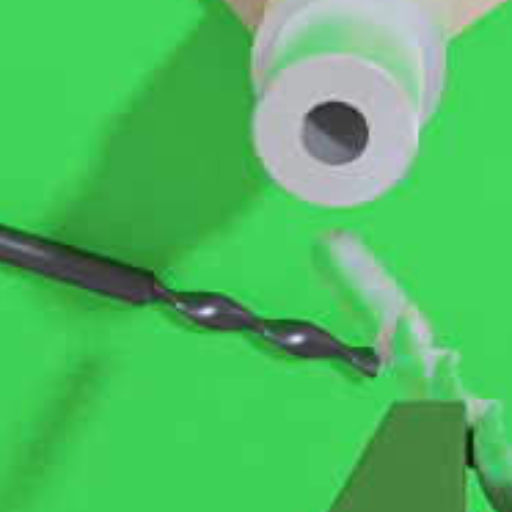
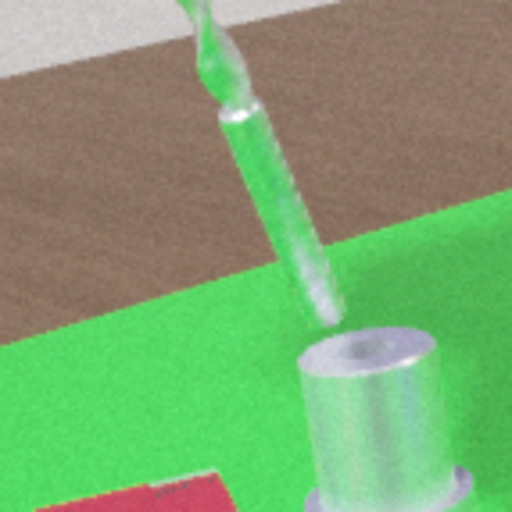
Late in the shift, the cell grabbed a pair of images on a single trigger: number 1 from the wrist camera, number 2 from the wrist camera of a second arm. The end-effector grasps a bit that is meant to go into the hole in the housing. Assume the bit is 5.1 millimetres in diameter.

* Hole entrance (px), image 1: (334, 133)
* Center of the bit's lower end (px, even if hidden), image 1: (334, 253)
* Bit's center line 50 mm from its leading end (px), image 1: (470, 420)
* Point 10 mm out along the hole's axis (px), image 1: (326, 174)
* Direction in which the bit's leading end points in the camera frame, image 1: [-0.27, -0.10, 0.96]
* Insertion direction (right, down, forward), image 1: [0.00, -0.28, 0.96]
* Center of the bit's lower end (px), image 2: (328, 318)
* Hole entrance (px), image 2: (366, 349)
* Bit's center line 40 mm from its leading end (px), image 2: (205, 28)
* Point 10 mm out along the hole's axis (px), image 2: (353, 265)
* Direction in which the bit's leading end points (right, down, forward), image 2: [0.27, 0.82, 0.51]
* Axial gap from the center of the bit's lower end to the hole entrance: 0.8 mm
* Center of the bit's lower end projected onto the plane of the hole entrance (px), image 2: (329, 325)
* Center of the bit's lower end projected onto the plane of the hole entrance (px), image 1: (335, 250)
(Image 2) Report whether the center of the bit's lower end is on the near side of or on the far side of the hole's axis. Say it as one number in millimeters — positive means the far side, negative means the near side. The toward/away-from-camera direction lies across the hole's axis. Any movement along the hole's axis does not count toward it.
11.3
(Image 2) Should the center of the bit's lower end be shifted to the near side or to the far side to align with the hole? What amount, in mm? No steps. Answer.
Near side, 11.3 mm
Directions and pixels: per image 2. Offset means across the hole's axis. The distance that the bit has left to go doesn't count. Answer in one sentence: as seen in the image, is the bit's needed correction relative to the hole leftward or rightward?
Its needed correction is rightward.
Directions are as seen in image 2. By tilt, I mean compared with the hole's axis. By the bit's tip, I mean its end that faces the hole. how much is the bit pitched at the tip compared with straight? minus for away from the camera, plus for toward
-15°
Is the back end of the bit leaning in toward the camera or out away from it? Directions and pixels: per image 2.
toward
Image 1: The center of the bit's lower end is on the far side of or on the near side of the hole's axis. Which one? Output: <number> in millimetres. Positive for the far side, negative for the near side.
11.8
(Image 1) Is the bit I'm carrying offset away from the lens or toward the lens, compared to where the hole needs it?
It's offset away from the lens.
